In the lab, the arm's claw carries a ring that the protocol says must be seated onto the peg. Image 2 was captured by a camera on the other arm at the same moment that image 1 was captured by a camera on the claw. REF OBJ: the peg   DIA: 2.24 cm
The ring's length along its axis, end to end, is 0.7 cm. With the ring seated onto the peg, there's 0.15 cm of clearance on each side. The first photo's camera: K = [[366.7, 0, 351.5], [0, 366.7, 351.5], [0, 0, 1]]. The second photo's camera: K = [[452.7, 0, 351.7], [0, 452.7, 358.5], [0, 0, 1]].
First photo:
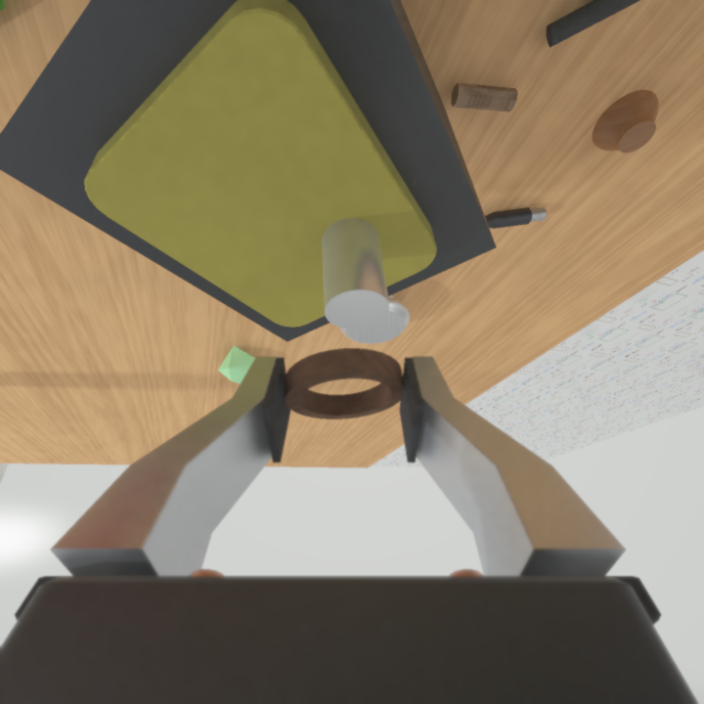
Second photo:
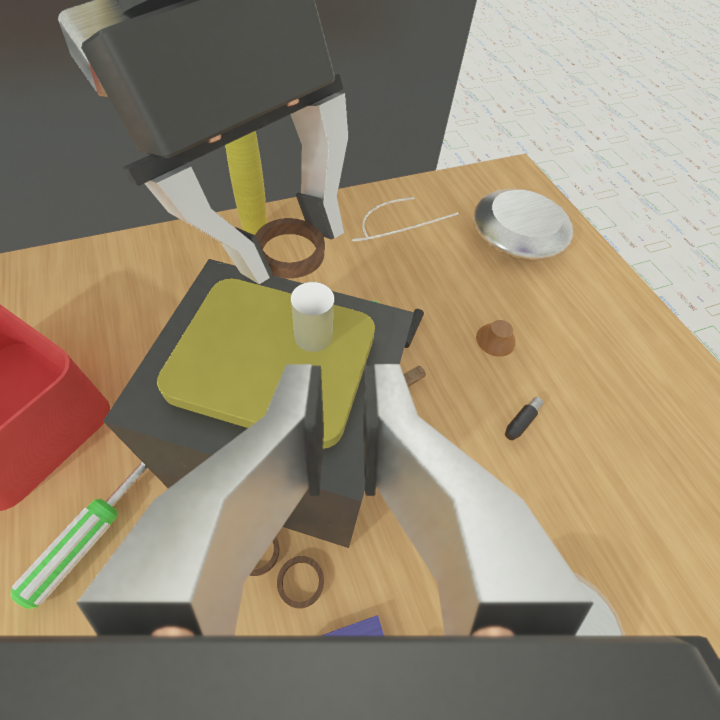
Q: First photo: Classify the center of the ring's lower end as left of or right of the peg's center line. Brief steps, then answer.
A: Leading end at (343, 376), peg at (357, 311)
Gap along the axis ≈ 29.1 mm
Pushed straight on, it lands at (338, 295)
Its miss has a component of 17.2 px left
Scale that way ≈ 3.0 px/mm
Offset = 17.2 / 3.0 = 5.7 mm
Answer: left

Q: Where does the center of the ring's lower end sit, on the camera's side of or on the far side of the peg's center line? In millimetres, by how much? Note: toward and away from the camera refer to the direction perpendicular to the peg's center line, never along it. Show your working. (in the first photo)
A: The first photo: leading end at (343, 376), peg at (357, 311)
The second photo: leading end at (289, 253), peg at (312, 298)
Let g be the gap along the axis, d the offset away from the first photo's camera, and s the offset to the right in the first photo
s ≈ -5.7 mm
In the first photo it looks 18.0 mm out along the axis: 0.8 g + 0.59 d + 0.02 s = 18.0
In the second photo it looks 21.3 mm out along the axis: 0.64 g - 0.6 d + 0.48 s = 21.3
Solving: g = 29.2 mm, d = -8.9 mm
Answer: 8.9 mm to the camera's side

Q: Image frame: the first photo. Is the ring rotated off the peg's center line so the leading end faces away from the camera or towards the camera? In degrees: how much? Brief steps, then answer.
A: Leading end at (343, 376)
10 mm back along its center line: (346, 410)
If it were straight, that would be at (345, 410)
The difference has a component of 0.2 px away from the camera
At about 1.37 px/mm, that's 0.2 / 1.37 = 0.1 mm
Its rear end leans asin(0.1 / 10) = 1° that way, so its leading end points towards the camera
Answer: 1° towards

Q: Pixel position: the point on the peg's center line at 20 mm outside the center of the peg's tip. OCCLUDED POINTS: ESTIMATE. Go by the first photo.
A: (361, 362)

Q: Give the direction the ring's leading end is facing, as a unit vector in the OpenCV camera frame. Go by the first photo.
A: [-0.09, -0.87, 0.49]

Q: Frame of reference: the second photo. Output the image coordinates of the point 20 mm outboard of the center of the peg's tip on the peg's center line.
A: (311, 271)

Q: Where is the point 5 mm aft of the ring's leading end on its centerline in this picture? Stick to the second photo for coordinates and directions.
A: (289, 245)

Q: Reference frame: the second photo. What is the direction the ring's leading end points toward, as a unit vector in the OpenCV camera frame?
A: [-0.08, 0.54, 0.84]

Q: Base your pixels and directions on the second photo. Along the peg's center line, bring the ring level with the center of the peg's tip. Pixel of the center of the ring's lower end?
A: (293, 293)
